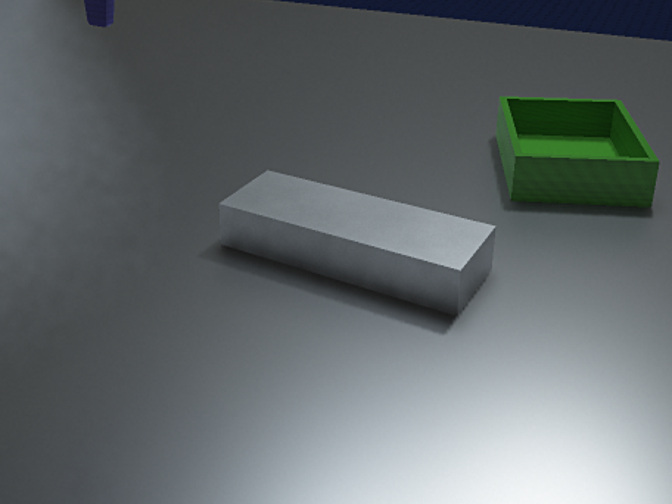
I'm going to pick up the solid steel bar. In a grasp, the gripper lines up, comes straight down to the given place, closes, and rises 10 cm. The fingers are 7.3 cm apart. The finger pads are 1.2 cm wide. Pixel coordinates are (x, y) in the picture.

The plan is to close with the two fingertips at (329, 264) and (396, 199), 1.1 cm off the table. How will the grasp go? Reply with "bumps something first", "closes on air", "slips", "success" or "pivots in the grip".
success
